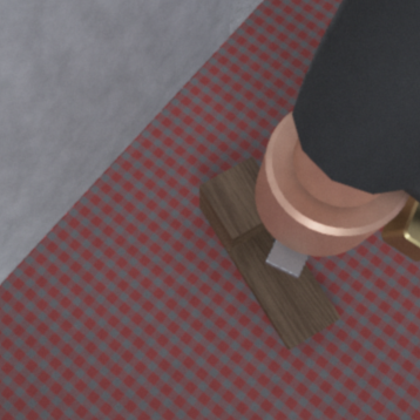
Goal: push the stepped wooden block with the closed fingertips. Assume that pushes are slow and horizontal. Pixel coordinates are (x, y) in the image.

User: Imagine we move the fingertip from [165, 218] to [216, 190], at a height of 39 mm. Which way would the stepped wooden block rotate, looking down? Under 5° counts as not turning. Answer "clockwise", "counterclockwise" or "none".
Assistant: clockwise
